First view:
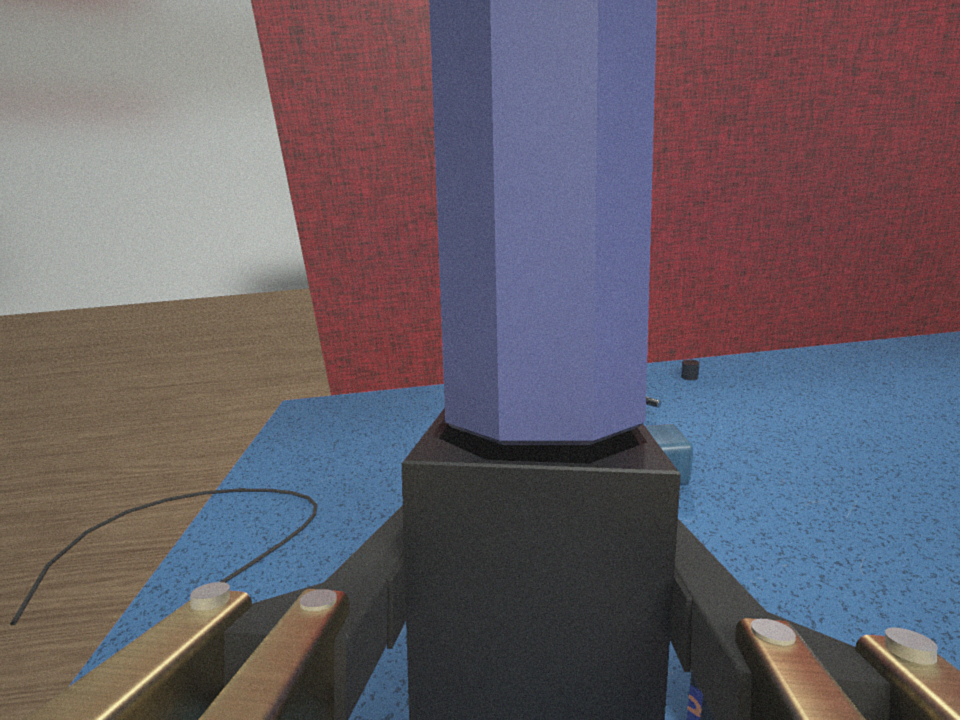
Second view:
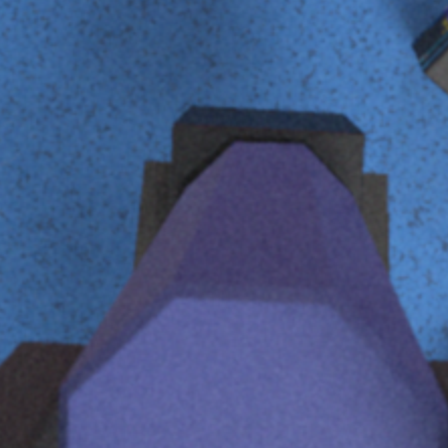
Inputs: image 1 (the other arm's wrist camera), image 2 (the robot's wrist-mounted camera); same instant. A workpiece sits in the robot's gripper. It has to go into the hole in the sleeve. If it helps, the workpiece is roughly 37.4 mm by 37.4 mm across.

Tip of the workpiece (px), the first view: (542, 416)
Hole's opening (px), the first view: (537, 426)
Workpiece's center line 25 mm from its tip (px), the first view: (541, 293)
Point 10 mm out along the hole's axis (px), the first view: (538, 378)
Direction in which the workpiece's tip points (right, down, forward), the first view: [0.02, 0.99, 0.15]
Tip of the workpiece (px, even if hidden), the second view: (267, 224)
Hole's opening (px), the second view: (263, 224)
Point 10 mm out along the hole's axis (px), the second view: (263, 233)
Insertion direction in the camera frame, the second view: [0.09, -0.02, 1.00]
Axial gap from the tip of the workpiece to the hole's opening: 2 mm
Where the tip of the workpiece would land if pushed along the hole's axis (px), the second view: (267, 223)
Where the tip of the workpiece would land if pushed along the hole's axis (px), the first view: (542, 425)
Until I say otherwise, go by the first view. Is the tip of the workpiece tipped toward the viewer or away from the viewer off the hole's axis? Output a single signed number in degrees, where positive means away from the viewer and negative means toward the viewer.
0
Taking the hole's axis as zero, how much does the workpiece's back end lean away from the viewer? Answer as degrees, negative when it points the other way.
0
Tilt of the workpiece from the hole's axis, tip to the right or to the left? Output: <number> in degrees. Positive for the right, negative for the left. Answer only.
1
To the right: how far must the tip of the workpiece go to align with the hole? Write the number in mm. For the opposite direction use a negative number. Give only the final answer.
-1
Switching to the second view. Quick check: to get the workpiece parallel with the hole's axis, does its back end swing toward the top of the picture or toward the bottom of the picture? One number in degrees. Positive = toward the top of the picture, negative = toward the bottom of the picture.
0
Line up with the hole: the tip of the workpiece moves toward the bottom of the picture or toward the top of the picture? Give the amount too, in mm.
0 mm
